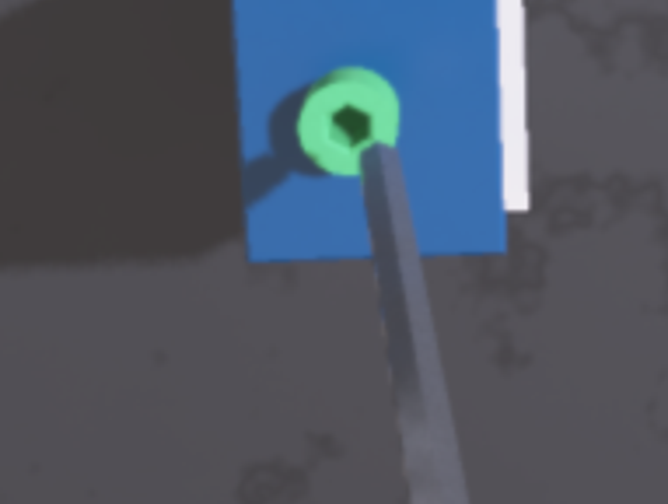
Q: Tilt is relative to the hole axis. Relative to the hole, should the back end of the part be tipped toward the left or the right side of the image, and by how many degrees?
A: Toward the left side, 9 degrees

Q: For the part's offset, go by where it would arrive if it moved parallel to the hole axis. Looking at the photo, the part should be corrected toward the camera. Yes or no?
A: No

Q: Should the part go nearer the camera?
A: No

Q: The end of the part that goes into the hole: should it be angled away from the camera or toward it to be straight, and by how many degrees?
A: Away from the camera, 5°

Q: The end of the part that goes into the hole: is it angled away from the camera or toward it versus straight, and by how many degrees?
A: Toward the camera, 5°

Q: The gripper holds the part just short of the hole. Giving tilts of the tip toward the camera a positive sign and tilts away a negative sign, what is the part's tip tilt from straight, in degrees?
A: +5°

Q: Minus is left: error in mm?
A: 3 mm

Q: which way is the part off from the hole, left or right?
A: right
